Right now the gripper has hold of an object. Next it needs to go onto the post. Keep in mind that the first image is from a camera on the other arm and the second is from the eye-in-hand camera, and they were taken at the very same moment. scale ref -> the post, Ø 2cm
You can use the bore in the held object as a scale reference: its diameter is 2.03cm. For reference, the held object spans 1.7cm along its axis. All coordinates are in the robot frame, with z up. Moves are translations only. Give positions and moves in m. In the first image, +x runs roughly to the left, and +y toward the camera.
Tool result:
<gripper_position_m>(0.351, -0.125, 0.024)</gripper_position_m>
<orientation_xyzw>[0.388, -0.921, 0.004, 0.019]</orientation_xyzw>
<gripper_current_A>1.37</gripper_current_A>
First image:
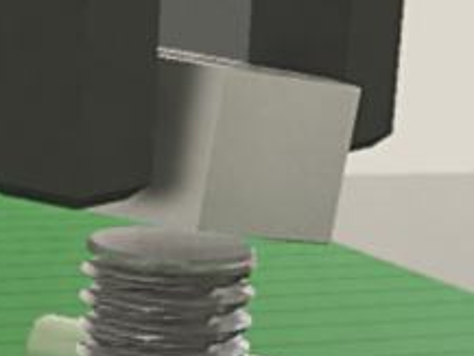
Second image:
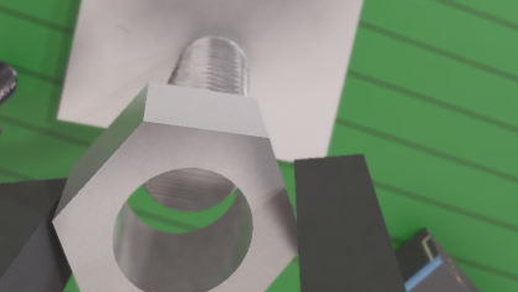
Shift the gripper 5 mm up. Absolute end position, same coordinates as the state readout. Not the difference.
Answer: (0.351, -0.125, 0.029)
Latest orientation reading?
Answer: [0.388, -0.921, 0.004, 0.019]
